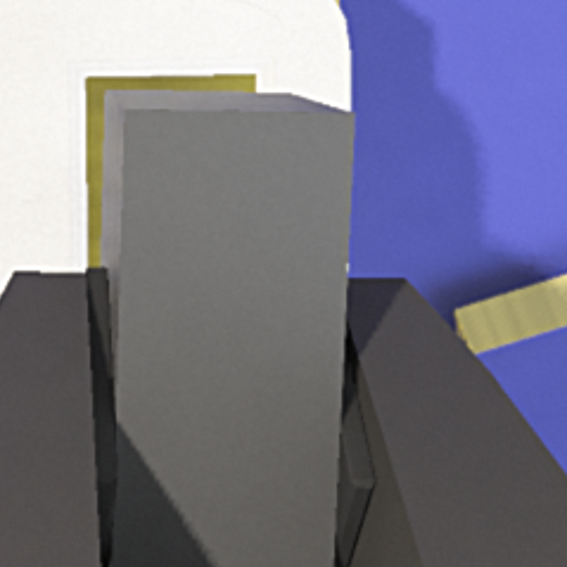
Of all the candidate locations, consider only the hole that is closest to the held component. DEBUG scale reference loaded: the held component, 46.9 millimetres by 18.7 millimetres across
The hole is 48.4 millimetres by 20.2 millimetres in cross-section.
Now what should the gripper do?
Twist the held component 2° counterclockwise, as seen from its rear end. Then push it straight in.
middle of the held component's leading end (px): (190,318)
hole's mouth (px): (172,279)
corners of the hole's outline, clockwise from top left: (84,77), (258,73), (257,475), (89,477)
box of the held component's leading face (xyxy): [93, 89, 290, 539]
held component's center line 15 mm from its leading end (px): (209,355)
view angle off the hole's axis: 12°
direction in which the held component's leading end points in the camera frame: [0.02, -0.12, 0.99]
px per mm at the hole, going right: 8.5
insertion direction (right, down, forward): [0.04, -0.12, 0.99]

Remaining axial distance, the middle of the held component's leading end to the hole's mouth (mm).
Unclear when looking along the axis: probably 11 to 28 mm. A side view would settle it.
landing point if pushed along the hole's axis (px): (171,278)
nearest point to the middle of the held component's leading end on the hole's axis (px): (191,319)
